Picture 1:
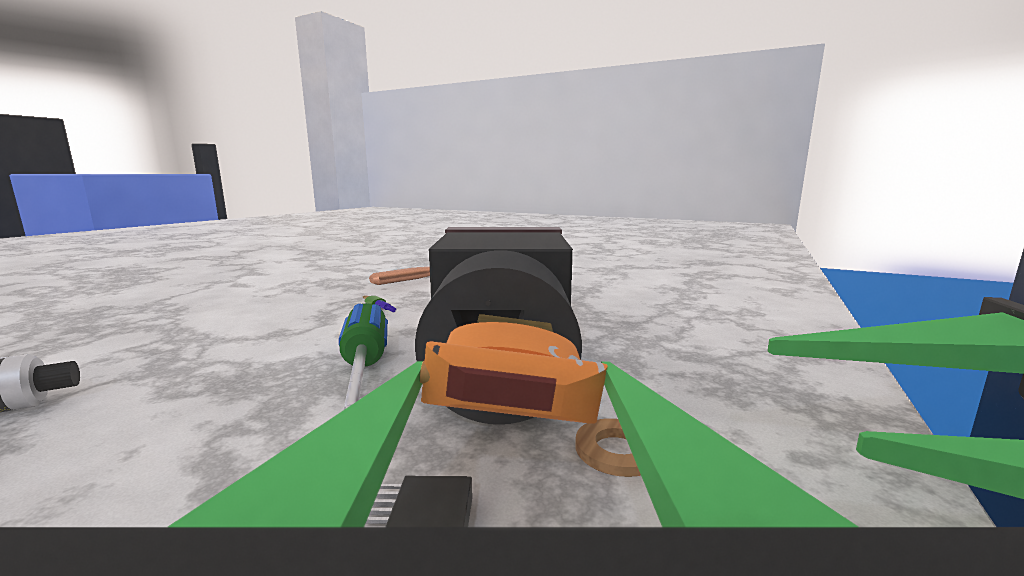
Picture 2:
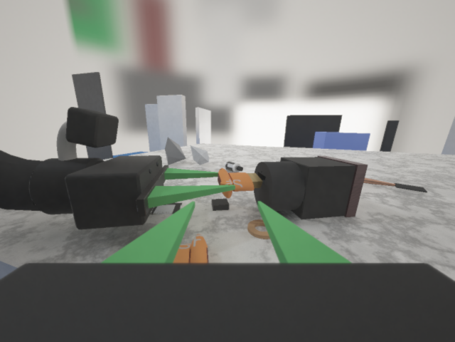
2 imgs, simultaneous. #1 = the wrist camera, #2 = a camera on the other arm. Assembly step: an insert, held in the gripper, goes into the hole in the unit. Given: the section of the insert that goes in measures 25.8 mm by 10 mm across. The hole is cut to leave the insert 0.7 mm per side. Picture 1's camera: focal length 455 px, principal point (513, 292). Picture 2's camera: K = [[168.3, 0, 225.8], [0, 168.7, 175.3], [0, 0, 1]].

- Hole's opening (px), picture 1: (488, 324)
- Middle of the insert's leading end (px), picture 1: (513, 330)
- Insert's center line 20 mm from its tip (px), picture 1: (513, 351)
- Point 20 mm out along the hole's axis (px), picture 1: (485, 343)
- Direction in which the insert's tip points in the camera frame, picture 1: [0.00, -0.25, 0.97]
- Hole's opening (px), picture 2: (261, 178)
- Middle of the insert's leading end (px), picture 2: (258, 180)
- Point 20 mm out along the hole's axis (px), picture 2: (246, 178)
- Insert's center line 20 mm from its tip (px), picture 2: (242, 181)
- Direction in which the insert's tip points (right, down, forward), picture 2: [0.98, -0.03, 0.18]
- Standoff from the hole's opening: 7 mm
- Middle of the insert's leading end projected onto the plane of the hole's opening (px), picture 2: (263, 180)
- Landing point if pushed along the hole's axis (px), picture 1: (513, 324)
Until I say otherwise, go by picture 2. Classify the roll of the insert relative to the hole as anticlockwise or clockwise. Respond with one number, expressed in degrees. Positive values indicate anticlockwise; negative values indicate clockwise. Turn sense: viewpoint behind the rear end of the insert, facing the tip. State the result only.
-7.6
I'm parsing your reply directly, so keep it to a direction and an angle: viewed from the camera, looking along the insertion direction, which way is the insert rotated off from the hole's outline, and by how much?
clockwise 7.6°
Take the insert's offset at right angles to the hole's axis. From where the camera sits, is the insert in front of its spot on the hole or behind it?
in front
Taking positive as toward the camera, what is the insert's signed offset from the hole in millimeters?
+9 mm
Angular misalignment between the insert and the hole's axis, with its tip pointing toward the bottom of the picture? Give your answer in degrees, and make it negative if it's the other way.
0.0
